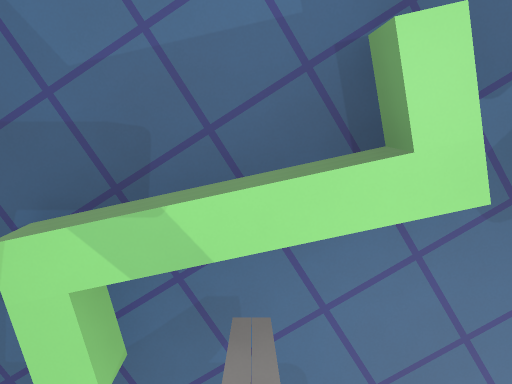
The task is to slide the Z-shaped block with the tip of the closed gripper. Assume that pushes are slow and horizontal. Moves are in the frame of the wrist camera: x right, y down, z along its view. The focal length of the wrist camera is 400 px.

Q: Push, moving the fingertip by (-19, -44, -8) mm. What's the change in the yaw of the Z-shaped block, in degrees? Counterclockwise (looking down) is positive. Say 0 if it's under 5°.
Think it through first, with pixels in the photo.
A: The push goes from (251, 328) to (181, 179).
In the photo, it goes mostly up.
The center of mass is at (237, 214). Projected to the push's height, it's at (236, 220).
The push's line passes left of the center of mass.
Pushing up, left of the center of mass, turns it clockwise.
Answer: -19
